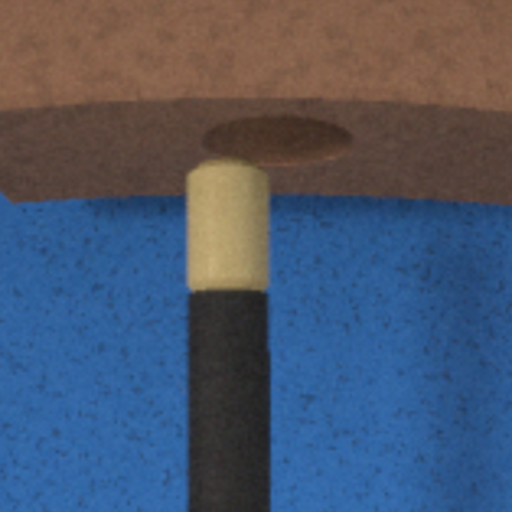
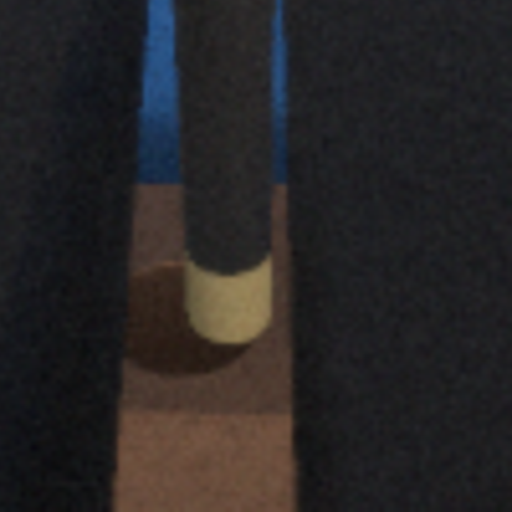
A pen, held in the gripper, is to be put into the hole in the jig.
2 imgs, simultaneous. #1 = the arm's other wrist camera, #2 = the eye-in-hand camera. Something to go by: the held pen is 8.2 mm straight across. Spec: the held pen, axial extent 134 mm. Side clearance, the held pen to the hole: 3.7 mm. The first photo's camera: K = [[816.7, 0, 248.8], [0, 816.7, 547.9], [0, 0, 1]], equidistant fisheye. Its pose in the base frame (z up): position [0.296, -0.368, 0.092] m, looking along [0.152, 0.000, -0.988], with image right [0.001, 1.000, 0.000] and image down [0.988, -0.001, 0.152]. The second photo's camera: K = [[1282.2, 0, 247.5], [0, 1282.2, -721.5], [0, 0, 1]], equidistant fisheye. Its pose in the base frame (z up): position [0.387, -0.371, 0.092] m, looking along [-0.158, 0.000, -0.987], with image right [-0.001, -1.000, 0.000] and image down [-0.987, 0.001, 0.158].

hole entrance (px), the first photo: x=277, y=143
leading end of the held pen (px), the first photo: x=228, y=168
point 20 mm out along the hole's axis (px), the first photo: x=278, y=328
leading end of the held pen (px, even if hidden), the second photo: x=229, y=317
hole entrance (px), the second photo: x=180, y=317
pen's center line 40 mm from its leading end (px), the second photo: x=224, y=57
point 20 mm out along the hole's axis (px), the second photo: x=173, y=206
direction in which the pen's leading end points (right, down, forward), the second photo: [0.00, 0.99, 0.16]
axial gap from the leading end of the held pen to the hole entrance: 3.6 mm
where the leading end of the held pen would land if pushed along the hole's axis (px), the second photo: x=229, y=335
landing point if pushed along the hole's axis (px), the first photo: x=228, y=135
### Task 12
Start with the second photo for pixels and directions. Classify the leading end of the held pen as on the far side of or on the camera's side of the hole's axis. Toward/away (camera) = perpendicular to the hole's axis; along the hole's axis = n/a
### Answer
camera's side
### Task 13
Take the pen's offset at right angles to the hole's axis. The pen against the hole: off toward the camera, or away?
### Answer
toward the camera
